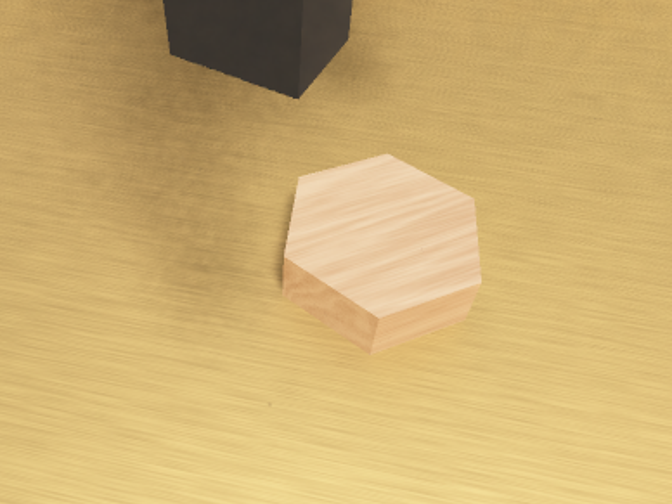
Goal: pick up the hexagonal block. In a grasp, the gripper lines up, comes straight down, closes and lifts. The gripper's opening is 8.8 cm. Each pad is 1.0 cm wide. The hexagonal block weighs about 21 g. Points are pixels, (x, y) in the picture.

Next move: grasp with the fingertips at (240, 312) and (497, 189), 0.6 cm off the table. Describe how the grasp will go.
It's held firmly, and lifts cleanly.
